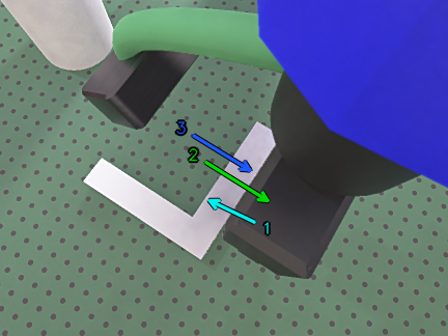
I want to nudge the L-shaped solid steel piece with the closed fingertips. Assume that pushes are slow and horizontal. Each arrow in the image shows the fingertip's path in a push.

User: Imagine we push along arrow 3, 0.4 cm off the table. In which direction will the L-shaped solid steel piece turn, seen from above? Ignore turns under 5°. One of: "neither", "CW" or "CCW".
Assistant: CW
